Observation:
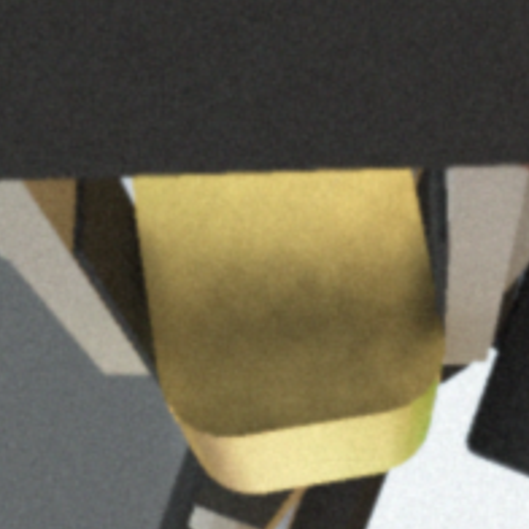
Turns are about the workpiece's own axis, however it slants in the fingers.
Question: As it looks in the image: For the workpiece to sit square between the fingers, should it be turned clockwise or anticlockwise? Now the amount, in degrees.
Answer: 8.9° clockwise

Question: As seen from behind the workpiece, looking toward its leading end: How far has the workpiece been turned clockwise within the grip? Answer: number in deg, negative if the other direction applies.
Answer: -8.9

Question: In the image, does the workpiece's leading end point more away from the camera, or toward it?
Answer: Away

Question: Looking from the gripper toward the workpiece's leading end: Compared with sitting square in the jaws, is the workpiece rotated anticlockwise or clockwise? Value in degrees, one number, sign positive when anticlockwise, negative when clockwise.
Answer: 8.9
